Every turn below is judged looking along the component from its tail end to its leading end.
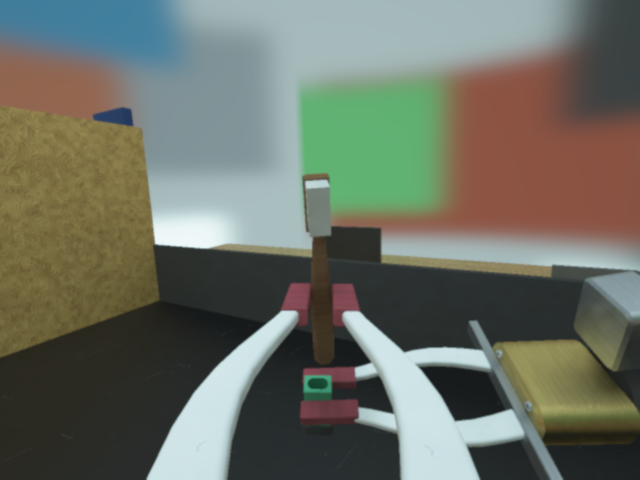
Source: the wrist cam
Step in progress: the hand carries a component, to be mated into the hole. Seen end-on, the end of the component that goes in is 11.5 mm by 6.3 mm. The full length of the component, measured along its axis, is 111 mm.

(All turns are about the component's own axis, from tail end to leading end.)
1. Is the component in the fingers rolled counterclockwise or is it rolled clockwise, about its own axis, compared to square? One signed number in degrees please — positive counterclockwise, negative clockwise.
7
